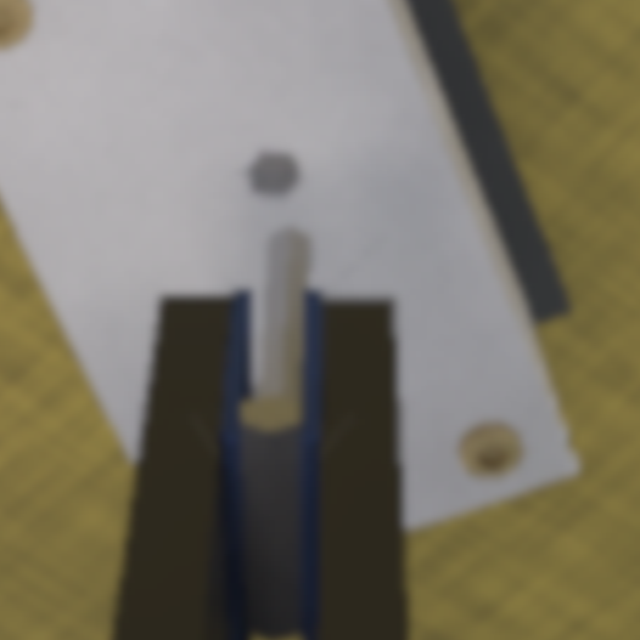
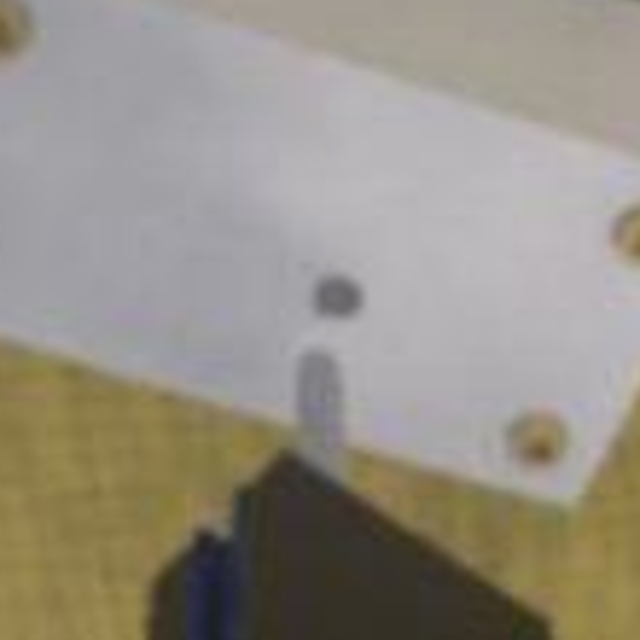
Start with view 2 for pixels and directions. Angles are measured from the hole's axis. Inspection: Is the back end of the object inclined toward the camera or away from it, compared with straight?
The back end is inclined 5° toward the camera.

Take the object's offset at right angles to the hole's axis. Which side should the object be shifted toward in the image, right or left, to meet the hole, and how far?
Right, 1 mm

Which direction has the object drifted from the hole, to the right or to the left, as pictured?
It has drifted to the left.
